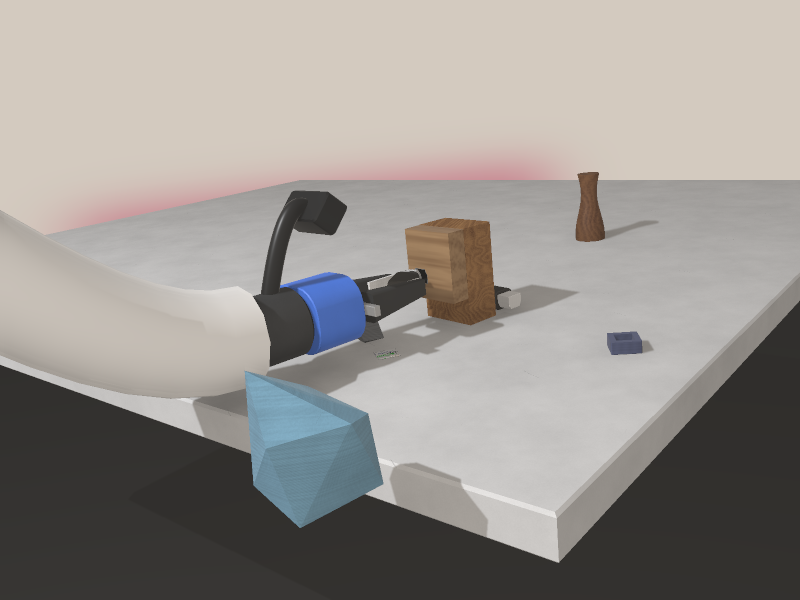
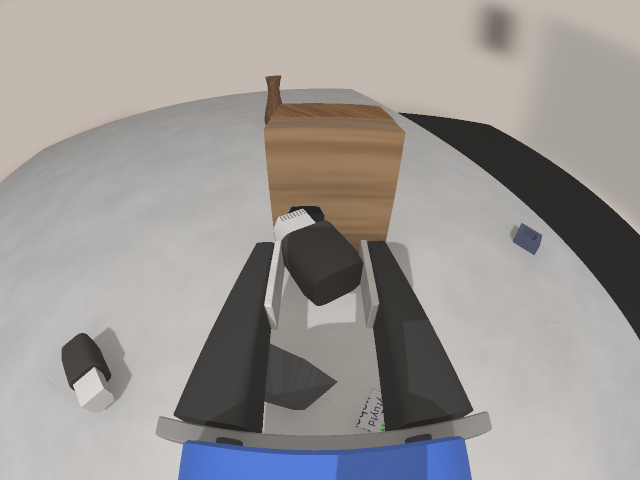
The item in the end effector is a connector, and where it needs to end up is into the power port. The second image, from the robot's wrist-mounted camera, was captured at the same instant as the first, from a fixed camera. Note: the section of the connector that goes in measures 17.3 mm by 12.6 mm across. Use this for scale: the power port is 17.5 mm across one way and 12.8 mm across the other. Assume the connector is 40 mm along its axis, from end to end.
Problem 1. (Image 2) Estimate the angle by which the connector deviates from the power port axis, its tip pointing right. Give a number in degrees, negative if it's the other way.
-30
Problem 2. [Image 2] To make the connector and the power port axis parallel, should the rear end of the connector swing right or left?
left
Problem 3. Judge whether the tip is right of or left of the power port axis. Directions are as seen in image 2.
left
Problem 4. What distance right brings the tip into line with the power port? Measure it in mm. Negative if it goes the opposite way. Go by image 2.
6.3
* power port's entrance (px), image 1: x=420, y=275
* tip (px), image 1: x=412, y=275
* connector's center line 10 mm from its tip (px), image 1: x=409, y=279
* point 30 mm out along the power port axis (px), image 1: x=396, y=283
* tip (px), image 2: x=291, y=223
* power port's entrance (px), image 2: x=305, y=217
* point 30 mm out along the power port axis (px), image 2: x=302, y=263
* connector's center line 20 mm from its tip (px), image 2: x=312, y=250
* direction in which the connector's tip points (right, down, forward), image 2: [-0.51, -0.60, 0.61]
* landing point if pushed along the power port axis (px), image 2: x=292, y=217
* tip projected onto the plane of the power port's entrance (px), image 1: x=415, y=274
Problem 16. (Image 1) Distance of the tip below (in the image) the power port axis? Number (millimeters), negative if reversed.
-2.1
